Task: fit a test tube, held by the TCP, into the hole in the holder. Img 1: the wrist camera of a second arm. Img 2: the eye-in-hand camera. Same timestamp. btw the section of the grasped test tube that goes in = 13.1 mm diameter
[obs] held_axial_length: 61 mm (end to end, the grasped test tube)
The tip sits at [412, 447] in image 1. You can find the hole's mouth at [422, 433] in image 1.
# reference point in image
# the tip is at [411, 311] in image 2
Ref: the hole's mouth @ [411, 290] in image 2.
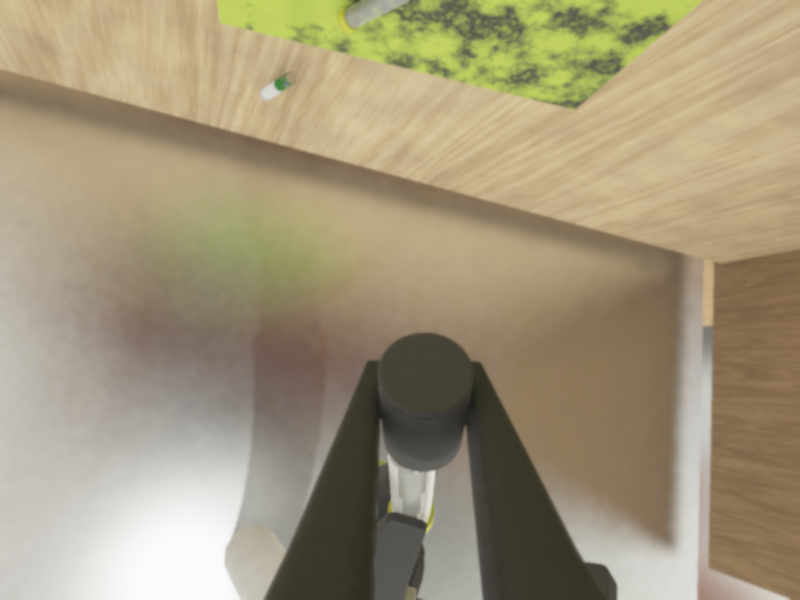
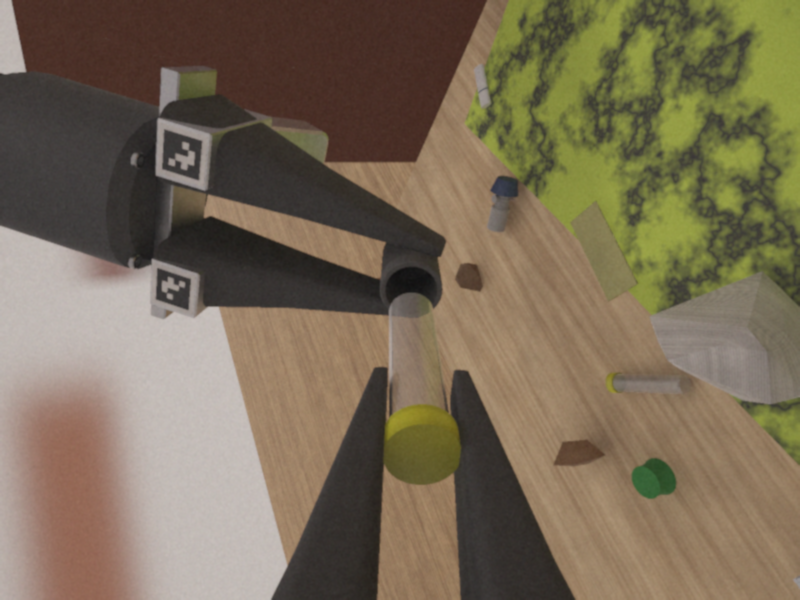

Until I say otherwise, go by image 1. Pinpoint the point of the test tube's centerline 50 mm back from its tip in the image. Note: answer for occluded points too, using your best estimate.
[411, 505]
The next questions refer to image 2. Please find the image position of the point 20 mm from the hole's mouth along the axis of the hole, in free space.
[412, 321]
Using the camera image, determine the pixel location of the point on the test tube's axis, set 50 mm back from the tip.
[419, 419]
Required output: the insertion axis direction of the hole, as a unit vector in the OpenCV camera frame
[0.00, -0.44, 0.90]
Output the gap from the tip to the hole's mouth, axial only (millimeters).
9 mm
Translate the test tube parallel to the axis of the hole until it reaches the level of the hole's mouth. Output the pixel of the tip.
[410, 297]
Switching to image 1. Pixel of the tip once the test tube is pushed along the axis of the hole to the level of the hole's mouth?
[412, 432]
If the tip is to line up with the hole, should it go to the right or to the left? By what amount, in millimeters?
right, 2 mm
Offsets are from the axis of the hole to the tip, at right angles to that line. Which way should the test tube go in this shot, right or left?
It should go right.
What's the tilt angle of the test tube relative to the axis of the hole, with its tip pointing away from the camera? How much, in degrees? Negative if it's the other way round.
-1
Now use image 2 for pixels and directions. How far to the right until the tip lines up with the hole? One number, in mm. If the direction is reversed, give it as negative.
0
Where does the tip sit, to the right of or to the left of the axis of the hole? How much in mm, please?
0 mm
